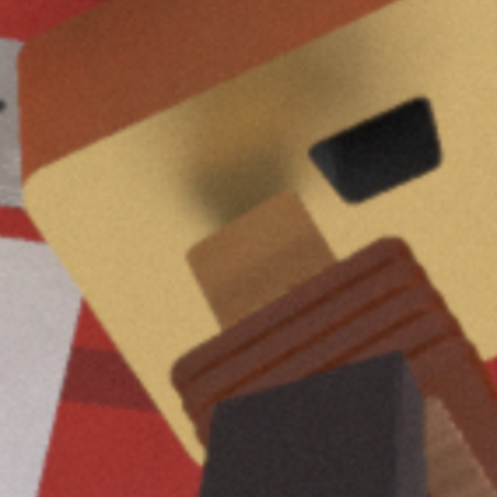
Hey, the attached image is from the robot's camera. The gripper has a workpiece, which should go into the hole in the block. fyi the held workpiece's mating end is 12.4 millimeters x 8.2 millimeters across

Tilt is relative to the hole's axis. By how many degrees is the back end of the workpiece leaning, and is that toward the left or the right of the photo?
11°, toward the right.
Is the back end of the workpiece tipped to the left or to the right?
right
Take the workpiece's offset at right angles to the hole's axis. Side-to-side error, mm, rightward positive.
-14 mm
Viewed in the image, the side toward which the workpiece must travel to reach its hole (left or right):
Right
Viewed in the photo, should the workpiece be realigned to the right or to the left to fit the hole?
Right
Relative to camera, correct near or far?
Near
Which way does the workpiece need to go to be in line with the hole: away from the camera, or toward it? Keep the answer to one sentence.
It needs to go toward the camera.
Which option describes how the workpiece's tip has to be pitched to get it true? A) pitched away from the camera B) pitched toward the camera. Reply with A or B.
A
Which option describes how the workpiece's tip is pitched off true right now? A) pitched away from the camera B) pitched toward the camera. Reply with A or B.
B
